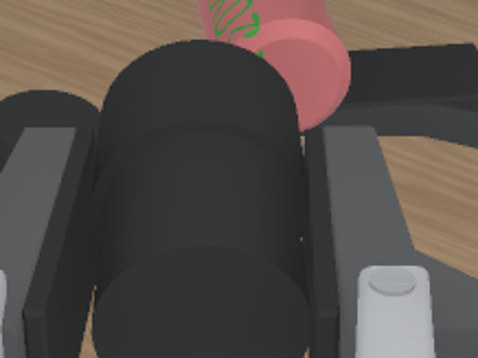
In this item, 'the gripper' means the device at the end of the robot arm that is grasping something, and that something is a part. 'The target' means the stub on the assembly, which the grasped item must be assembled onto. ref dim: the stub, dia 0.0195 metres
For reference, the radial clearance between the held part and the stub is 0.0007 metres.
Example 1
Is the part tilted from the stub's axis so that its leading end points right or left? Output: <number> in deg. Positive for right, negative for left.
6

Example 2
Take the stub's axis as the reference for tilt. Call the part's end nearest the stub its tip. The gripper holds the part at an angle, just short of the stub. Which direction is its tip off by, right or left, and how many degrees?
Right, 6 degrees
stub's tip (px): (287, 85)
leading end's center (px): (199, 123)
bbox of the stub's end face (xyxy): [234, 38, 340, 131]
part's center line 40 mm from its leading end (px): (202, 329)
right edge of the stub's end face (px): (339, 71)
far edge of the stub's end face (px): (298, 129)
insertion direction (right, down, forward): [-0.16, -0.47, 0.87]
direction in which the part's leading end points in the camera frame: [-0.05, -0.50, 0.87]
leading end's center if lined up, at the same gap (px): (293, 103)
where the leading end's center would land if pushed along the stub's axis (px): (195, 104)
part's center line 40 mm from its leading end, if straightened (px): (241, 319)
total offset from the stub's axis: 13.4 mm
